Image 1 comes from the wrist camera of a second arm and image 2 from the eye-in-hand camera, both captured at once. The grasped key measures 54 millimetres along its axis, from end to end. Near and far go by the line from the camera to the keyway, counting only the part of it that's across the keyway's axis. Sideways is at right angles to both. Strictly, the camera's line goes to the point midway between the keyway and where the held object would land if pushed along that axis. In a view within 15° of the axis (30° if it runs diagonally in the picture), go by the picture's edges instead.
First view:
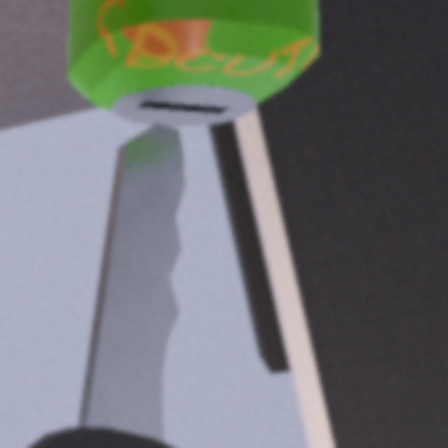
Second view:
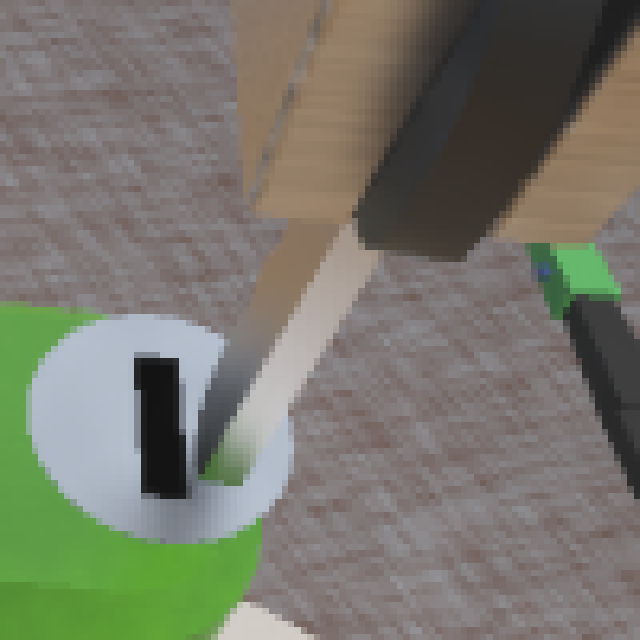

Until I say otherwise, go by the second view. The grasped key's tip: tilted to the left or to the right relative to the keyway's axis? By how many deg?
0°
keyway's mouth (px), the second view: x=160, y=426
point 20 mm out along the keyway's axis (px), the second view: x=284, y=192
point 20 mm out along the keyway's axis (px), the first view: x=183, y=295
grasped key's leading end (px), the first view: x=163, y=129
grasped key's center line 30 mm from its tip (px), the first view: x=126, y=406
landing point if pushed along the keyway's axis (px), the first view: x=163, y=112
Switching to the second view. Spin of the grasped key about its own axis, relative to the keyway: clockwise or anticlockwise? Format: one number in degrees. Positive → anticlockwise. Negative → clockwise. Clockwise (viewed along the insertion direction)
-9
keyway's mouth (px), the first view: x=182, y=107
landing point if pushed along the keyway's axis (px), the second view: x=206, y=450
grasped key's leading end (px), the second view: x=217, y=431
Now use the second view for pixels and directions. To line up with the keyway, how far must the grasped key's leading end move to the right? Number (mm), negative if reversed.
-2.8
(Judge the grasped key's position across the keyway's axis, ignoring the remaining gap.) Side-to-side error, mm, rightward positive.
2.8 mm
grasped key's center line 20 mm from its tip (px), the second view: x=319, y=249
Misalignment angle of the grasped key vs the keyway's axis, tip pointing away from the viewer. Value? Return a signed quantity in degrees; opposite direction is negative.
10
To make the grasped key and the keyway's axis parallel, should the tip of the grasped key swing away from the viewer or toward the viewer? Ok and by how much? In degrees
toward, 10°
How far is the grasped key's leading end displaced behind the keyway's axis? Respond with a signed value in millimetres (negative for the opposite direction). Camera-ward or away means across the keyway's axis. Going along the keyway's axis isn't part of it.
0.0
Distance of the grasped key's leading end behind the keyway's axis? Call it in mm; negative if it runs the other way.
0.0
